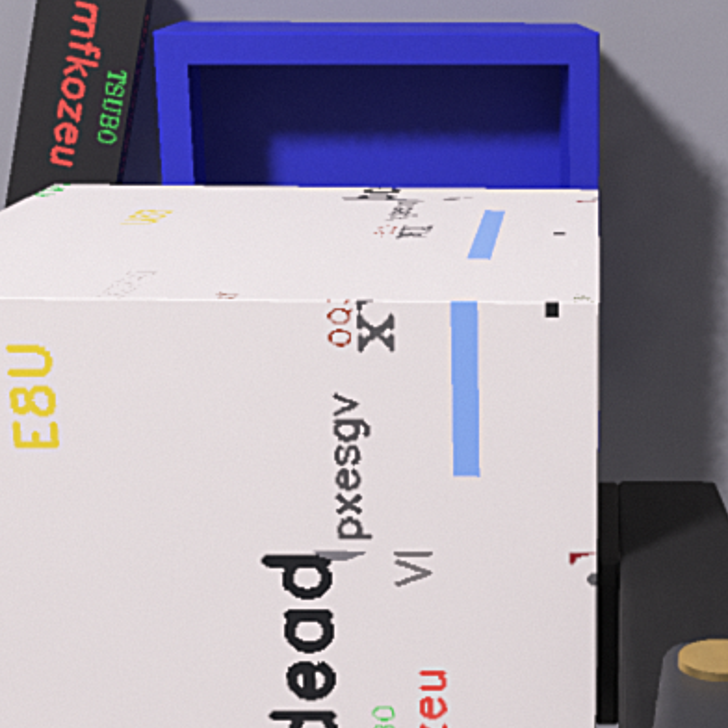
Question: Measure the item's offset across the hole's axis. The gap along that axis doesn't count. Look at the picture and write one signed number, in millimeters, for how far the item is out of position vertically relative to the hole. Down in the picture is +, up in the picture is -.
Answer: +6 mm

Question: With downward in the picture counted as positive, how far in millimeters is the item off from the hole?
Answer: +6 mm

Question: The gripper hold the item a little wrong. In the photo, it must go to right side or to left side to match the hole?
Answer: Right side

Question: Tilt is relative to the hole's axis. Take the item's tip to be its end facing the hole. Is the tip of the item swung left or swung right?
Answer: It's swung right.

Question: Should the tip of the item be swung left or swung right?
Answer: It should be swung left.

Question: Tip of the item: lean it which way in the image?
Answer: Left
